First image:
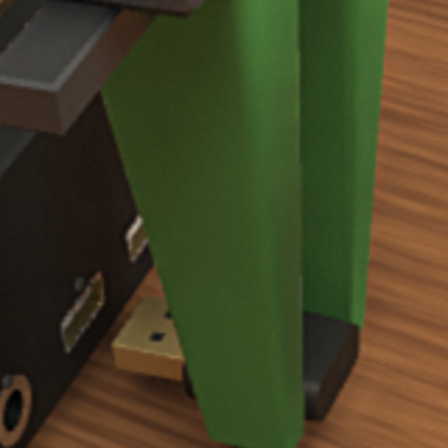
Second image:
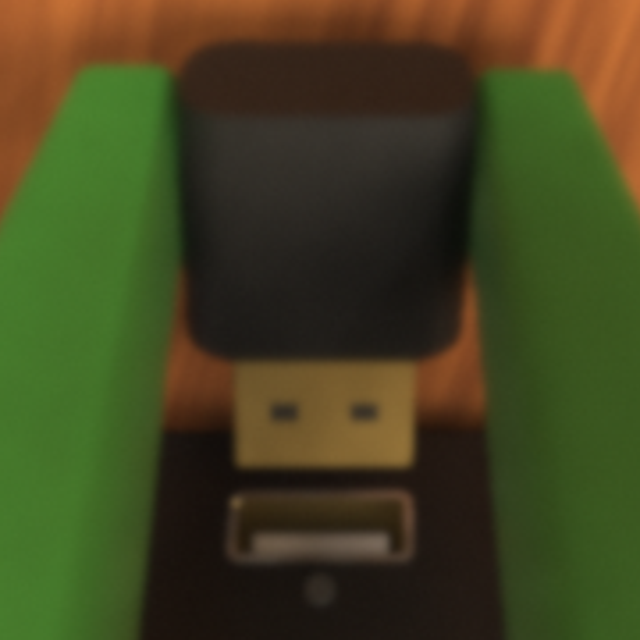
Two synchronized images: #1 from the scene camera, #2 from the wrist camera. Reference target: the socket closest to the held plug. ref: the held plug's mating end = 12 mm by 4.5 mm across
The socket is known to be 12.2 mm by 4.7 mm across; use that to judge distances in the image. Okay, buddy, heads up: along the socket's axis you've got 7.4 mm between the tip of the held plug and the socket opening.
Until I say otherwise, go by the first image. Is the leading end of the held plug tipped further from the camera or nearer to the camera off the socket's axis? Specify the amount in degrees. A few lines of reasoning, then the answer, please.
If it were straight, the held plug would be seen about 67° from end-on
It's seen about 67° from end-on
Its tail end leans 67 - 67 = 0°
Answer: 0 deg

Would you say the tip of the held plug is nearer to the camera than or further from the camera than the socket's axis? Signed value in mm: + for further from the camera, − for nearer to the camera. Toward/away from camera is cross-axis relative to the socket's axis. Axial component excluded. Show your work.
The first image: leading end at x=130, y=330, socket at x=83, y=312
The second image: leading end at x=324, y=440, socket at x=321, y=526
Let g be the gap along the axis, d the offset away from the first image's camera, and s the offset downward in the first image
s ≈ 1.3 mm
In the first image it looks 7.1 mm out along the axis: 0.91 g + 0.41 d = 7.1
In the second image it looks 0.2 mm across the axis (right is positive): -0.74 d + 0.68 s = 0.2
Solving: g = 7.4 mm, d = 0.9 mm
Answer: 0.9
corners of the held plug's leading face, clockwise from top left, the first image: x=145, y=293, x=148, y=317, x=114, y=368, x=110, y=344
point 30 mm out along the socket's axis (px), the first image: x=274, y=350
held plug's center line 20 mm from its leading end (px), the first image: x=258, y=356
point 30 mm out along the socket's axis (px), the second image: x=323, y=218
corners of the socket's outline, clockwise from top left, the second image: x=237, y=498, x=405, y=498, x=407, y=555, x=233, y=555
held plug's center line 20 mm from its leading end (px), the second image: x=326, y=231
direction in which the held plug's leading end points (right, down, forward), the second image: [-0.03, 0.83, 0.55]
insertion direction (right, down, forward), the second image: [-0.03, 0.83, 0.55]
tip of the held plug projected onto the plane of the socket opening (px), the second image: x=323, y=507
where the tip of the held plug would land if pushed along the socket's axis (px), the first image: x=84, y=321
